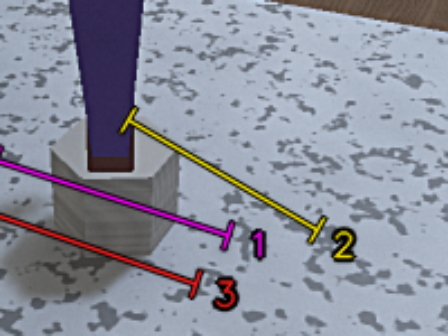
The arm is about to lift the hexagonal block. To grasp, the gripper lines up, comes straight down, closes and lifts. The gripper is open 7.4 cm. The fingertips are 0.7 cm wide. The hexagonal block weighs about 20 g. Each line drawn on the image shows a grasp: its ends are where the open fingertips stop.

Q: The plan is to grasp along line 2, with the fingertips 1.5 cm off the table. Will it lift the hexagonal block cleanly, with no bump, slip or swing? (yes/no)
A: no
